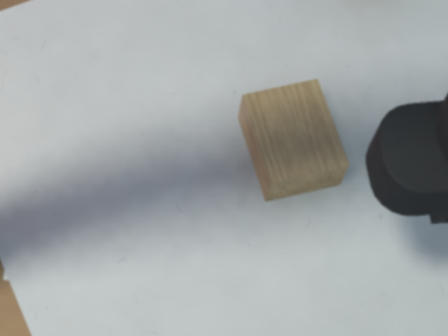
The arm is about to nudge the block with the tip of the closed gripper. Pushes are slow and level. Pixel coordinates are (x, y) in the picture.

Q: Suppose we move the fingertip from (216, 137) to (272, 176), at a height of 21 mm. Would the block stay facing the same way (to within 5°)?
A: No
